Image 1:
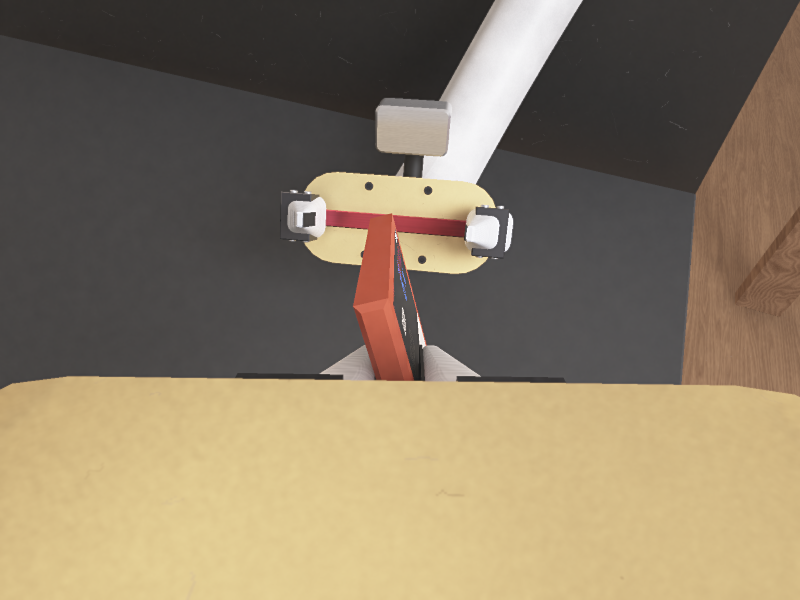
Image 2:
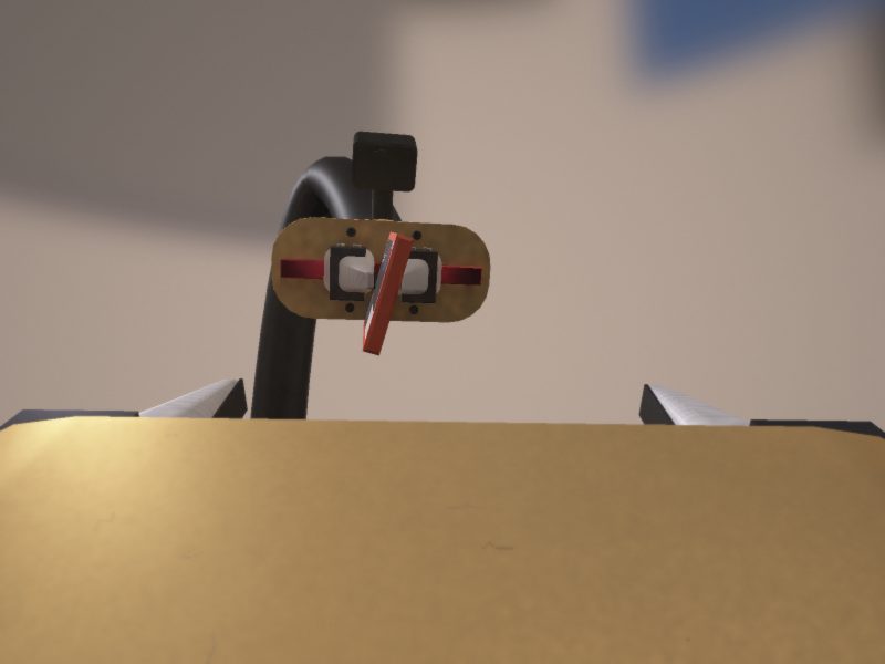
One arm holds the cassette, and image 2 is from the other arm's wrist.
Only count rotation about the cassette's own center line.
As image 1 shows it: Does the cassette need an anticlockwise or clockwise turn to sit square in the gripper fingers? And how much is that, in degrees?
clockwise, 15°

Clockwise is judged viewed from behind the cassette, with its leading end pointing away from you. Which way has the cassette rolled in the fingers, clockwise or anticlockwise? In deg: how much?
anticlockwise, 15°

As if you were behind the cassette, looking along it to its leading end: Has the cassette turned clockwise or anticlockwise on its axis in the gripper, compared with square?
anticlockwise
